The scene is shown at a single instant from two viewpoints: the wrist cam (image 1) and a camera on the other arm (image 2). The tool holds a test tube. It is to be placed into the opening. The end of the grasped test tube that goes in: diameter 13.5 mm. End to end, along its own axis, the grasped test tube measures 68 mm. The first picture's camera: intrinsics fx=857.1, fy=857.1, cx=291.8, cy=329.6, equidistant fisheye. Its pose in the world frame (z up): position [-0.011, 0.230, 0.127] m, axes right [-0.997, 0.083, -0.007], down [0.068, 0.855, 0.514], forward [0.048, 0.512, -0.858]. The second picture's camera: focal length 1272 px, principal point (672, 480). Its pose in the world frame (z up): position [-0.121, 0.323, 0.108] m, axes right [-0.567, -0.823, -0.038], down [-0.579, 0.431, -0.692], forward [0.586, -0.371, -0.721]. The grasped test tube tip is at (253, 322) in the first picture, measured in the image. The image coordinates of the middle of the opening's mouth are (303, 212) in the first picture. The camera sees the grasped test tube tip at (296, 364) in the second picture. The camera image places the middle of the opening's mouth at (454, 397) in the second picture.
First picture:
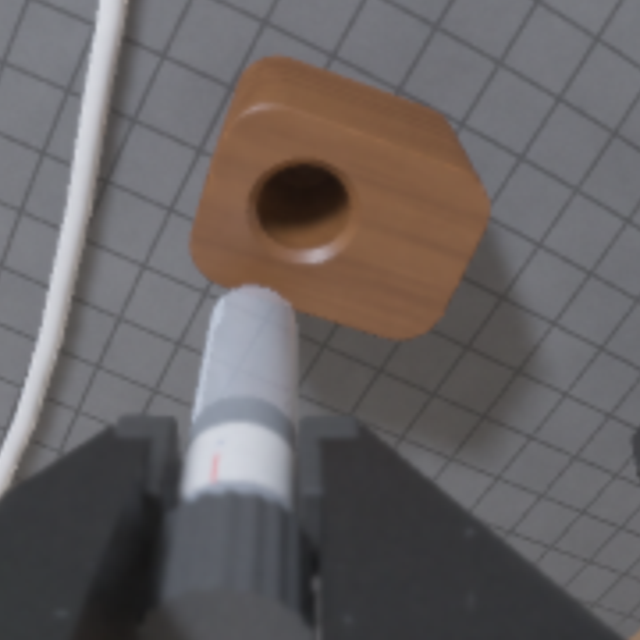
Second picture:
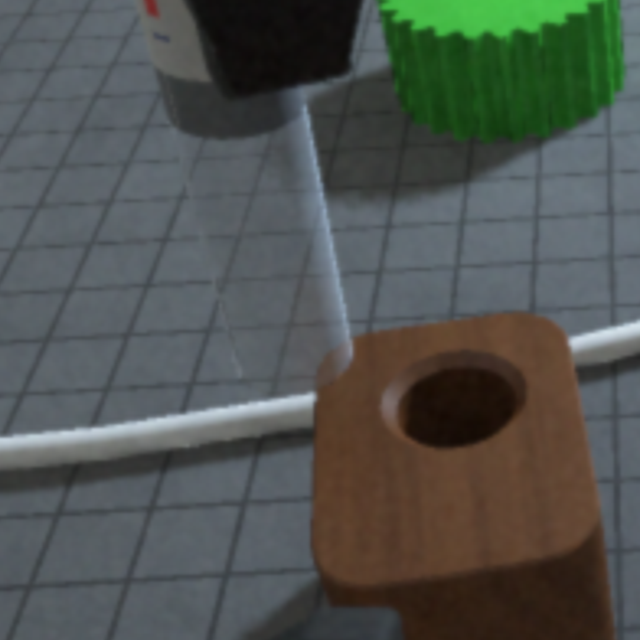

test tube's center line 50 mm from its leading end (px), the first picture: (236, 525)
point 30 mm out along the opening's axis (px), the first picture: (304, 305)
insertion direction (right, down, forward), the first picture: [0.01, -0.51, 0.86]
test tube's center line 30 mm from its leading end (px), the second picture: (244, 138)
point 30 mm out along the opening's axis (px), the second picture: (409, 190)
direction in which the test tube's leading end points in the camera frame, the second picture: [-0.03, 0.71, 0.70]
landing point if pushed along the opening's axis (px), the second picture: (310, 407)
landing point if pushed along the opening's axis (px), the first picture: (255, 300)

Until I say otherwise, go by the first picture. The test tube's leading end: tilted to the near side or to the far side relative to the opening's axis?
far side

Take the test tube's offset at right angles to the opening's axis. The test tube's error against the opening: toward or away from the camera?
Away

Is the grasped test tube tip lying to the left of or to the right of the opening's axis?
left

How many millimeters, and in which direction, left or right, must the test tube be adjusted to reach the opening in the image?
7.1 mm, right

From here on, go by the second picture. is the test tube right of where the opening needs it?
no

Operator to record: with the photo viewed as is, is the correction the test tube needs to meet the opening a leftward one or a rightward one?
Rightward
